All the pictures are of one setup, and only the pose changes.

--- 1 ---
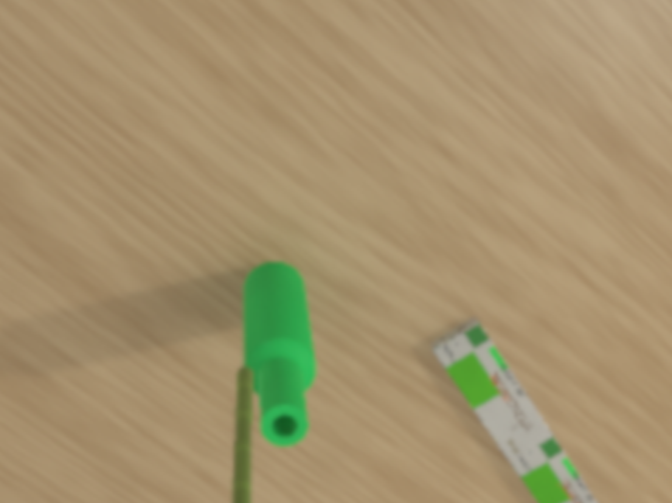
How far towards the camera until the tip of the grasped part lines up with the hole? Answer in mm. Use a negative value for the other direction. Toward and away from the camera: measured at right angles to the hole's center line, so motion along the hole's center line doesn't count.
-33

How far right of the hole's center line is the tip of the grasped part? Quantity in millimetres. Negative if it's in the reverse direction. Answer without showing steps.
-10

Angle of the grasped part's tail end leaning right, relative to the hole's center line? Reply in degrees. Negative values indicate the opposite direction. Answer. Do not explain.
-0.8

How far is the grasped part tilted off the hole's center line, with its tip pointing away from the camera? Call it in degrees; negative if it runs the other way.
1.9

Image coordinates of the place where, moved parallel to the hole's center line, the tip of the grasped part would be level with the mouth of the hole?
[244, 329]

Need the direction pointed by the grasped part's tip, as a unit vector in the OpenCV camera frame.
[0.02, -0.50, 0.86]

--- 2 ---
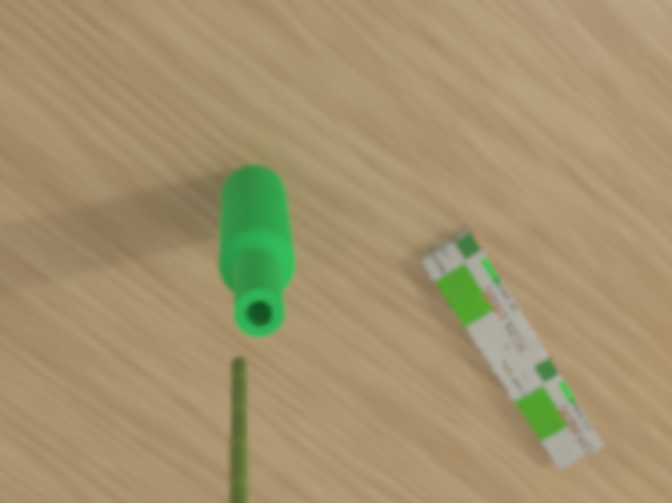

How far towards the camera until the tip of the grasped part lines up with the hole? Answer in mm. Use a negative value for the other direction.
3

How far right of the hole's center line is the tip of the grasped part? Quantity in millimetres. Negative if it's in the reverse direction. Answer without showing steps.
-6

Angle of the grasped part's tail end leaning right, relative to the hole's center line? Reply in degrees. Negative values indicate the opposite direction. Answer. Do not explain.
-0.1

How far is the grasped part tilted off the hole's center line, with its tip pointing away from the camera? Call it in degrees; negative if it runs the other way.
0.0

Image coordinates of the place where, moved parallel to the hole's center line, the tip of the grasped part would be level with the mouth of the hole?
[238, 323]

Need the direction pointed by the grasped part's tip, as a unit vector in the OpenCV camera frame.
[0.00, -0.53, 0.85]

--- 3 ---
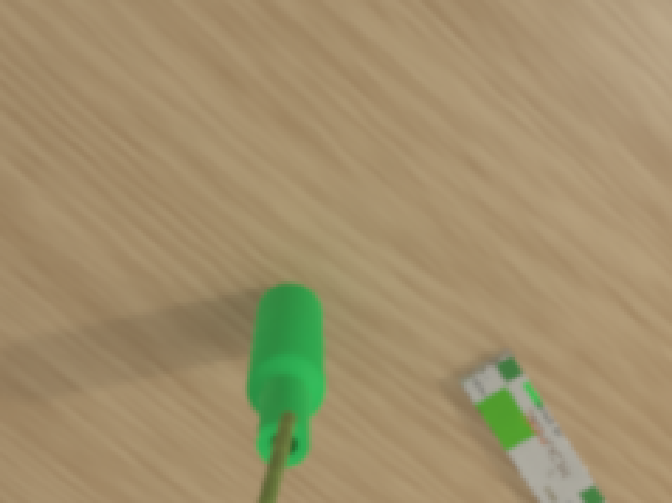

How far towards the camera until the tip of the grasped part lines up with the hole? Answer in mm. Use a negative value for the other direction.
-8

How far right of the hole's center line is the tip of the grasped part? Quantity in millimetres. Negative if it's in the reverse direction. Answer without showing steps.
1

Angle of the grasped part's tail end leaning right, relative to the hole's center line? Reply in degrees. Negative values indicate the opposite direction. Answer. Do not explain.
-4.2

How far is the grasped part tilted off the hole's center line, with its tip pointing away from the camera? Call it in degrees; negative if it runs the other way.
5.3

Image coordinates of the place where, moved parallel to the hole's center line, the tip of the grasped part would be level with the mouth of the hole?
[288, 417]

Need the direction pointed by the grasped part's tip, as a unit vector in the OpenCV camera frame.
[0.13, -0.37, 0.92]
